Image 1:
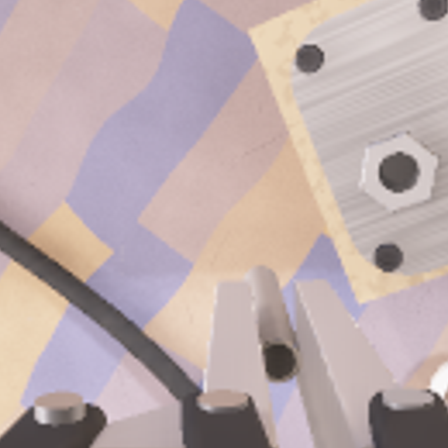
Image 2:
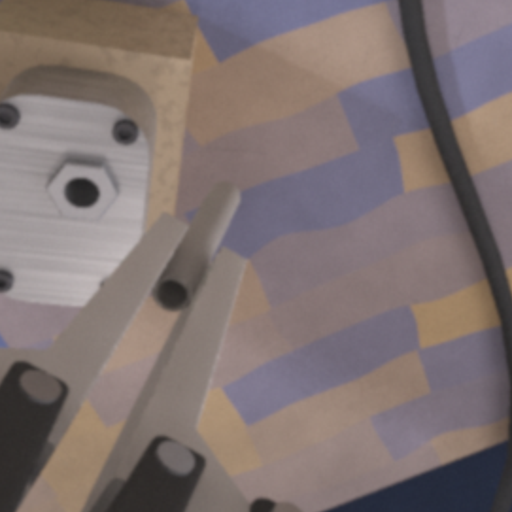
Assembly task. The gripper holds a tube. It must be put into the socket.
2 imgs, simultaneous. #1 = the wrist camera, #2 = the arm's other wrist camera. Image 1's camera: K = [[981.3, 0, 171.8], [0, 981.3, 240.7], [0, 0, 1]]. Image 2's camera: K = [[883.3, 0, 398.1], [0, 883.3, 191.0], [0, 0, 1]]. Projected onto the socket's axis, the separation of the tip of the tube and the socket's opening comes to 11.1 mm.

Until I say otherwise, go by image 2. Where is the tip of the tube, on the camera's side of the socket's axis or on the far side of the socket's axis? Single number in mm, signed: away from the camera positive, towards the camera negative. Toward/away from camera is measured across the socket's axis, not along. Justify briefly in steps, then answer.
Leading end at [224, 196], socket at [81, 192]
Gap along the axis ≈ 11.1 mm
Pushed straight in, it lands at [225, 174]
Its miss has a component of 46.4 px towards the camera
Scale that way ≈ 4.02 px/mm
Offset = 46.4 / 4.02 = 11.5 mm
Final answer: -11.5
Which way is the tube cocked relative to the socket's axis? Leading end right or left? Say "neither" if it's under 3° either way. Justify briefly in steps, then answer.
Leading end at [224, 196]
30 mm back along its center line: [194, 252]
If it were straight, that would be at [221, 269]
The difference has a component of 30.0 px left
At about 5.56 px/mm, that's 30.0 / 5.56 = 5.4 mm
Its rear end leans asin(5.4 / 30) = 10° that way, so its leading end points right
Final answer: Right
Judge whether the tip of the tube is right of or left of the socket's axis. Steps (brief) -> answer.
Leading end at [224, 196], socket at [81, 192]
Gap along the axis ≈ 11.1 mm
Pushed straight in, it lands at [225, 174]
Its miss has a component of 137.0 px right
Scale that way ≈ 4.64 px/mm
Offset = 137.0 / 4.64 = 29.5 mm
Final answer: Right
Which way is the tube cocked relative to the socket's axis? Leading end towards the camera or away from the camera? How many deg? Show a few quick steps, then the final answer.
If it were straight, the tube would be seen about 27° from end-on
It's seen about 23° from end-on
Its rear end leans 27 - 23 = 4° towards the camera, so its leading end points away from the camera
Final answer: Away, 4°
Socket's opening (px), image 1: [398, 172]
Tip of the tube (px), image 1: [260, 283]
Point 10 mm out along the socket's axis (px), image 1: [398, 178]
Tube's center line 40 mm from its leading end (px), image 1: [274, 346]
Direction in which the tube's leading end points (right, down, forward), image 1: [0.03, -0.19, 0.98]
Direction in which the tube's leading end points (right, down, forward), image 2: [0.00, -0.34, 0.94]
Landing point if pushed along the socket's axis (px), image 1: [268, 270]
